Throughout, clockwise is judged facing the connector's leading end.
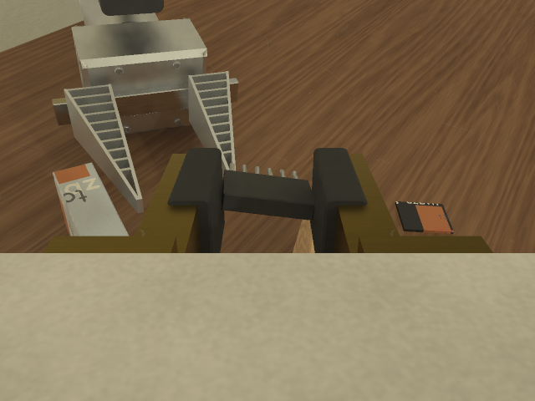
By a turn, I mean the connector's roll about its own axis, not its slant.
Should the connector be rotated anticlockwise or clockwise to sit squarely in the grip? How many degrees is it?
10 deg clockwise
